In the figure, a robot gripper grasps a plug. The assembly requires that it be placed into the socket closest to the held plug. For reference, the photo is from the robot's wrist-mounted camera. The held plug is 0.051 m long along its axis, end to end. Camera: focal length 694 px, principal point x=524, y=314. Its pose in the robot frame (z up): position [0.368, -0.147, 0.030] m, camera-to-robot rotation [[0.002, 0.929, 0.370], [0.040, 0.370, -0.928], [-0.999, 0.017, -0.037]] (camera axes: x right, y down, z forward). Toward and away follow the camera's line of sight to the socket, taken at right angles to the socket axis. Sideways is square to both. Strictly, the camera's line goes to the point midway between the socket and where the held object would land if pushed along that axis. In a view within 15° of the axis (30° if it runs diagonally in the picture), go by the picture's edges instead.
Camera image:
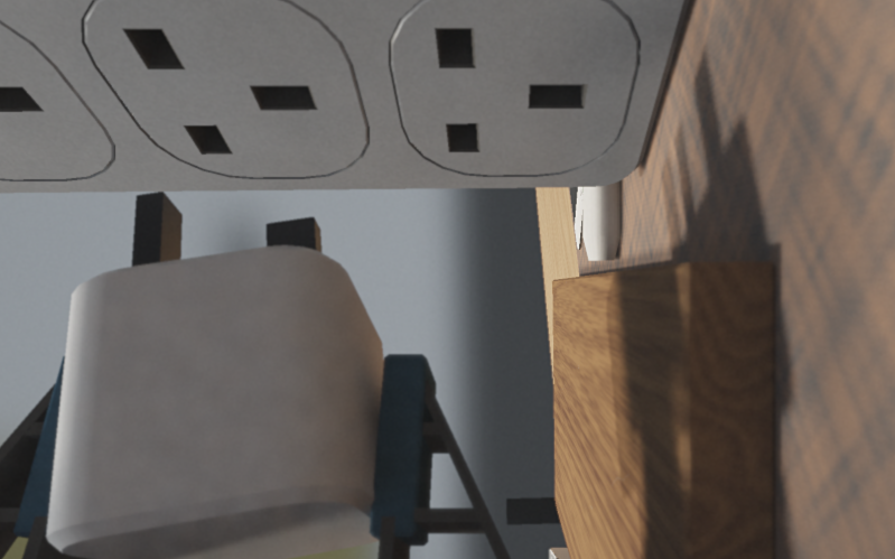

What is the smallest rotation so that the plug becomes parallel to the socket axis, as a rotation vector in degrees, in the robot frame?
[6, -6, 0]

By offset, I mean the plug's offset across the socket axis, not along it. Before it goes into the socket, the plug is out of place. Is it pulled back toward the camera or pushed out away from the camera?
Pushed out

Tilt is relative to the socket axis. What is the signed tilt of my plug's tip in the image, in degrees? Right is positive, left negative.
-7°

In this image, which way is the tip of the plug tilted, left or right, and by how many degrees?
Left, 7 degrees

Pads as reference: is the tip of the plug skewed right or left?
Left

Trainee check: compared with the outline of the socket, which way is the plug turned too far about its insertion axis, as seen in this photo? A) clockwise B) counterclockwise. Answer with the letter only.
B

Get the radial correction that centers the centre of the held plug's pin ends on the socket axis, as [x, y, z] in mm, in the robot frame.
[-5.4, 5.2, 1.9]

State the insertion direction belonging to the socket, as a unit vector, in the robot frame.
[-0.69, -0.72, 0.00]
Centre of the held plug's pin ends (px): x=248, y=230
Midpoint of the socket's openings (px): x=240, y=98
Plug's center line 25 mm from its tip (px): x=250, y=368
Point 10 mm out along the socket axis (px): x=231, y=145
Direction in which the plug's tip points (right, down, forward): [-0.17, -0.90, 0.41]
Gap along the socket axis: 22.0 mm
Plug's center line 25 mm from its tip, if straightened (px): x=226, y=370
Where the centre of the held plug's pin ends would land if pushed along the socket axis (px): x=265, y=127
